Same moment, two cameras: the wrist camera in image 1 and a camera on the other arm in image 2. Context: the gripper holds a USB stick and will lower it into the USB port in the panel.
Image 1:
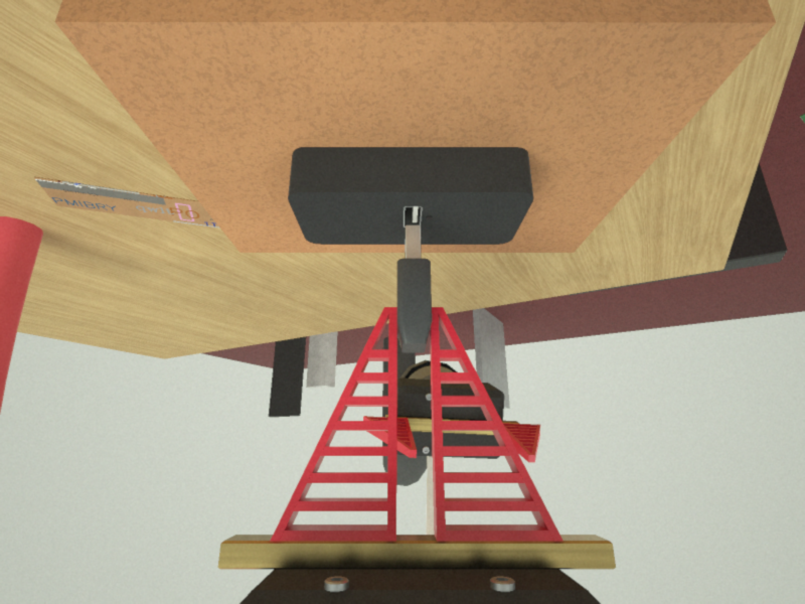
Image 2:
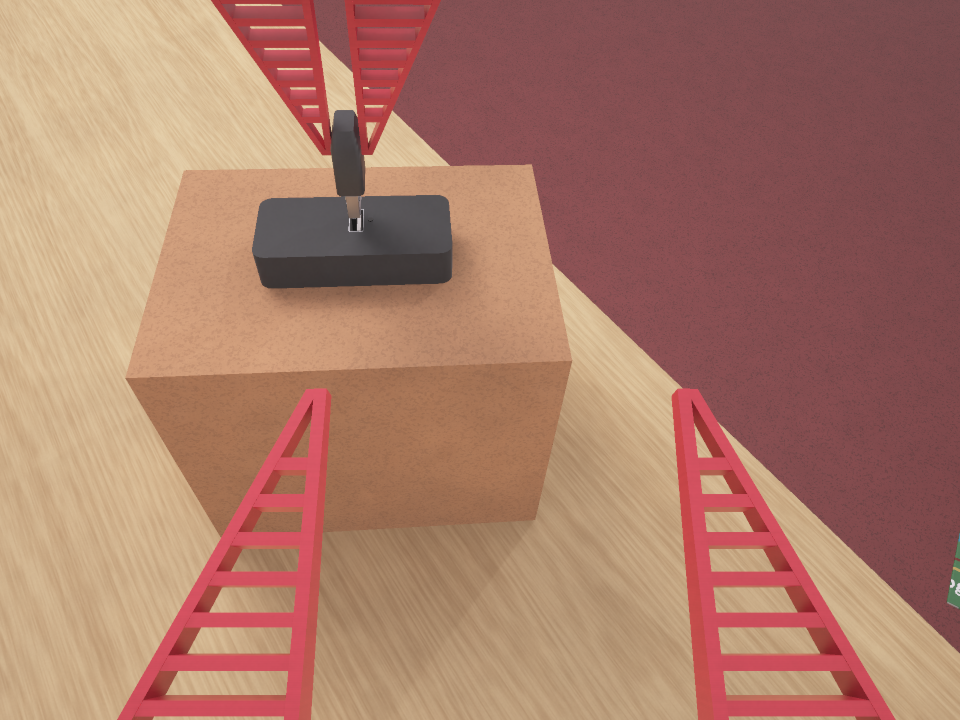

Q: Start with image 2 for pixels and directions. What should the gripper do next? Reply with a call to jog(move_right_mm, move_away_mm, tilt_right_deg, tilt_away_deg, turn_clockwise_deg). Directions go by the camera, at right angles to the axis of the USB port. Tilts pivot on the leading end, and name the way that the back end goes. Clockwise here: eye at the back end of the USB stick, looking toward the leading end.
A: jog(0.0, 0.1, 0, 0, 0)
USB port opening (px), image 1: (412, 217)
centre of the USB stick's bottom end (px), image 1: (412, 234)
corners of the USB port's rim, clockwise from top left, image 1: (404, 206), (421, 206), (419, 226), (404, 226)
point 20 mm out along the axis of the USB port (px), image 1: (413, 275)
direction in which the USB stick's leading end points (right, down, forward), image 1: [0.00, -0.94, 0.33]
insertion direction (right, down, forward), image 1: [0.00, -0.94, 0.33]
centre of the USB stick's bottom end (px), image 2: (354, 208)
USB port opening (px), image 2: (356, 220)
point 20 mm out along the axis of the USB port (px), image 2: (350, 176)
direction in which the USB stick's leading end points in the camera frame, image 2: [-0.04, 0.61, 0.79]
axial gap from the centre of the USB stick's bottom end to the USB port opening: 6 mm
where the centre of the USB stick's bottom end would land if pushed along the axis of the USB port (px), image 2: (356, 220)
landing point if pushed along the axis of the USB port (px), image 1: (412, 217)
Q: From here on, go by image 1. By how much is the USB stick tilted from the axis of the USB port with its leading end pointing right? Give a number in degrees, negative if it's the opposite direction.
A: 0
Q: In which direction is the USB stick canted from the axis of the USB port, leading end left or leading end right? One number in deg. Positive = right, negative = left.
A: 0
